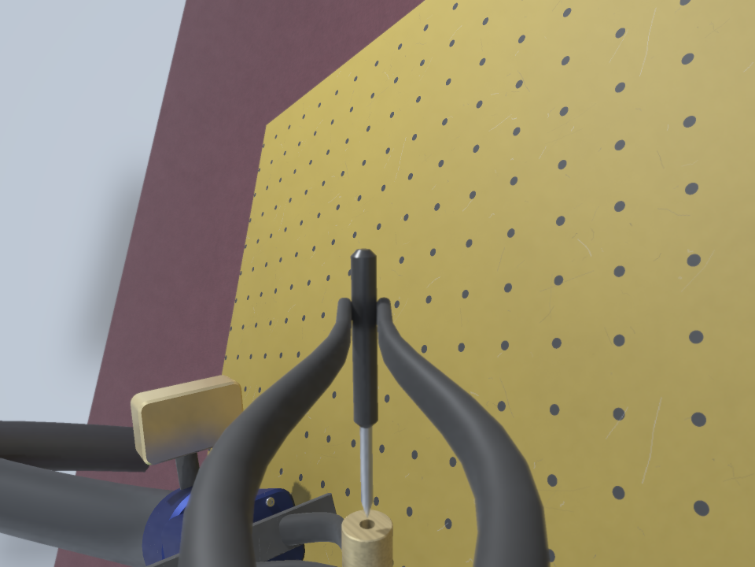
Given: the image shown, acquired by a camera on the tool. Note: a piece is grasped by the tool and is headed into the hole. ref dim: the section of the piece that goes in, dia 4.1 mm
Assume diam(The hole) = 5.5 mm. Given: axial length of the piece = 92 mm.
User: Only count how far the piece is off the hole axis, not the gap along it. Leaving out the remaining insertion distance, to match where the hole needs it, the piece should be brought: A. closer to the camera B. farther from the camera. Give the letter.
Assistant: B
